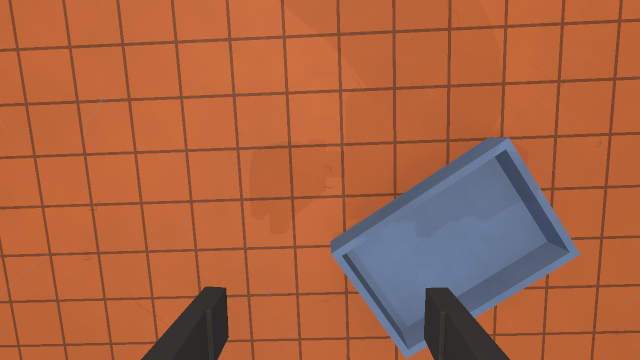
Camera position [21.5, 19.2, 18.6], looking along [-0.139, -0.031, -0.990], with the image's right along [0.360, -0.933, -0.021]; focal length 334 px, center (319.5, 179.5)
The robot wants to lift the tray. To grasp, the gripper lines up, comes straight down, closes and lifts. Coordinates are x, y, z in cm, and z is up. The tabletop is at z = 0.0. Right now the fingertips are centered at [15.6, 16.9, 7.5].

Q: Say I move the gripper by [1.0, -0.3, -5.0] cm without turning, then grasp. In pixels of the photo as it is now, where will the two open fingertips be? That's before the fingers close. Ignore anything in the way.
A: [269, 243] and [409, 243]

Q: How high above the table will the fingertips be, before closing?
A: 2.5 cm

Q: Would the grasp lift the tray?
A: No.

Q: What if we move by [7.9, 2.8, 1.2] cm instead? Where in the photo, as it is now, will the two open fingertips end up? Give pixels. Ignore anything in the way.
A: [211, 62] and [458, 59]

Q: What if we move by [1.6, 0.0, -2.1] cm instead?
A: [255, 251] and [425, 251]
